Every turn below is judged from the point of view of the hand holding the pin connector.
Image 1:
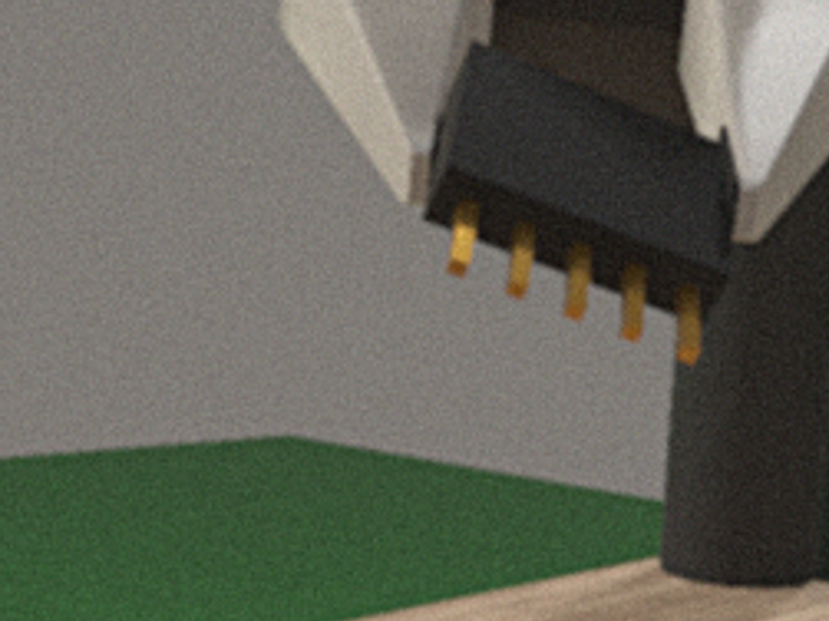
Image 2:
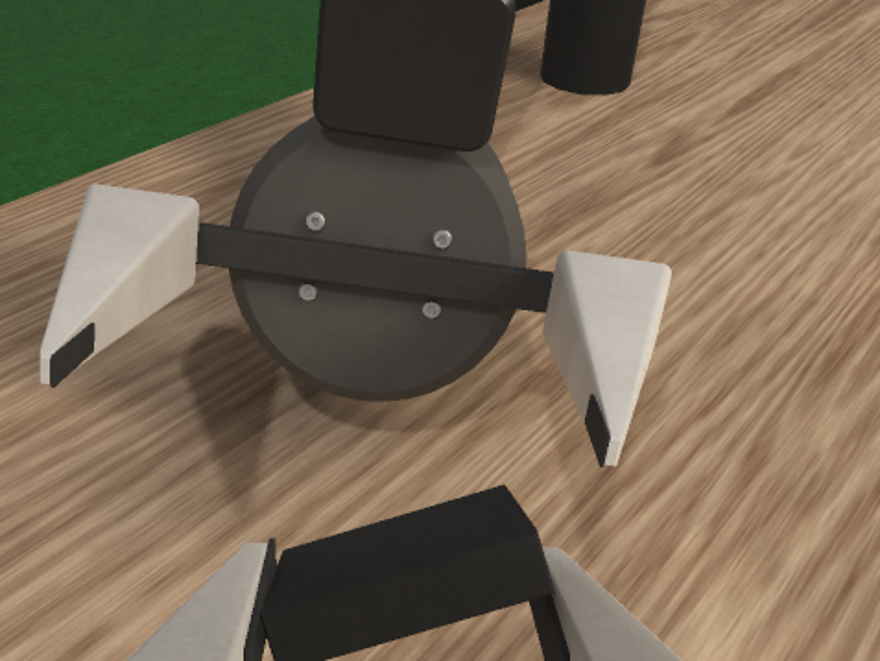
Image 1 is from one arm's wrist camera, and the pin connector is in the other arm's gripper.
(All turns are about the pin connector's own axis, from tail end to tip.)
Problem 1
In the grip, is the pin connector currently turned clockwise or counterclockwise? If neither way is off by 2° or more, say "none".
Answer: Counterclockwise
